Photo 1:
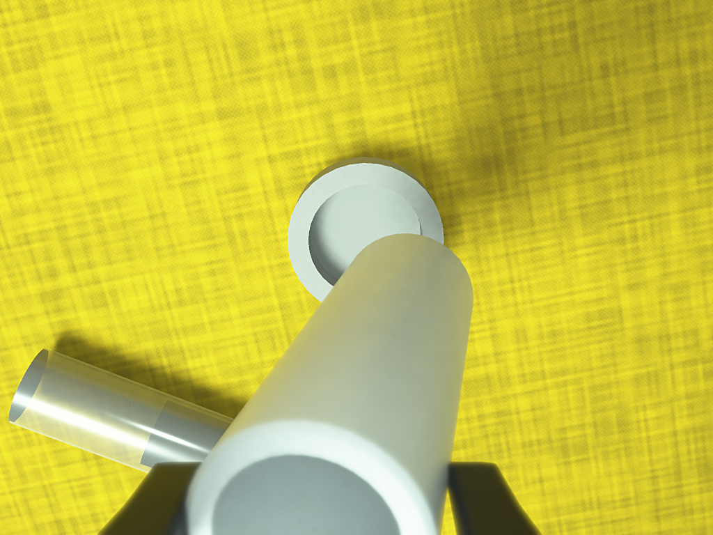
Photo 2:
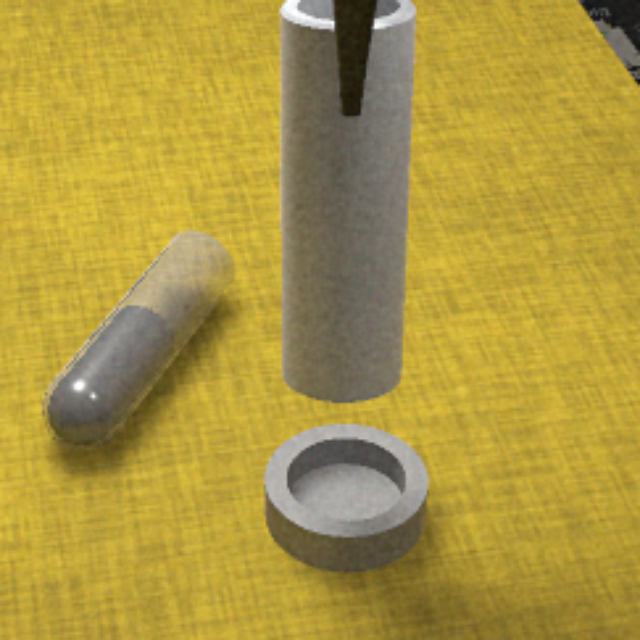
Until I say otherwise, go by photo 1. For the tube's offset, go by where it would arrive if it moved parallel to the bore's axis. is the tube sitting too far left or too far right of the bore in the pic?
too far right
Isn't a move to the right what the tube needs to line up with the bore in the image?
No
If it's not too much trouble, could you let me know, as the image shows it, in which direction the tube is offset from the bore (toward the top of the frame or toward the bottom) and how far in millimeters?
Toward the bottom of the frame, 2.5 mm
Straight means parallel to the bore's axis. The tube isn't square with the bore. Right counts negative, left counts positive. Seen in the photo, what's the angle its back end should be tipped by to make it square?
-11°
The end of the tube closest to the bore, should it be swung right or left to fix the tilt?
It should be swung left.
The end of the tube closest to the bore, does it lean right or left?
It leans right.
